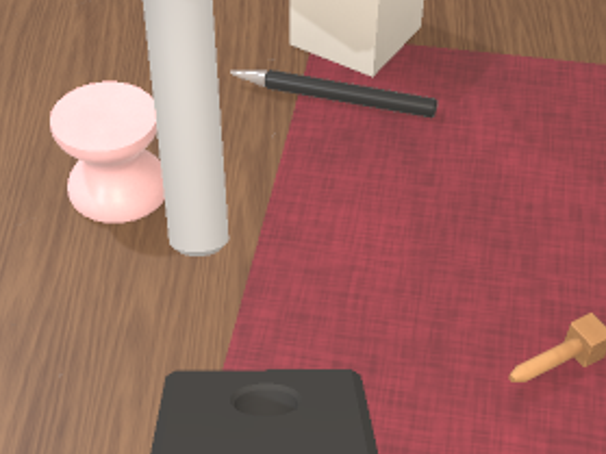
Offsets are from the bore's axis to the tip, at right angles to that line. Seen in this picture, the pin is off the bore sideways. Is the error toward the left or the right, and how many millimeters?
Toward the left, 7.9 mm
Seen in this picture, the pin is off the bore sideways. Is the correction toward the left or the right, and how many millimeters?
Toward the right, 7.9 mm
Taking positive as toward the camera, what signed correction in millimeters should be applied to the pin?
-1.1 mm
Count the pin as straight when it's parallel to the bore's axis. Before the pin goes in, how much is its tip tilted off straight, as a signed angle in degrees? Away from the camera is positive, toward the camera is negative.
+4.6°
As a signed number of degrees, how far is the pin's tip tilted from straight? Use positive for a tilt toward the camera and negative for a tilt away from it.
-4.6°
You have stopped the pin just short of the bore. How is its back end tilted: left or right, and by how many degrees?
Left, 2.2°
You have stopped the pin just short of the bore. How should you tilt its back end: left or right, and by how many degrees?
Right, 2.2°
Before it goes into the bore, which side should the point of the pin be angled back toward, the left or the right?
It should be angled back toward the left.
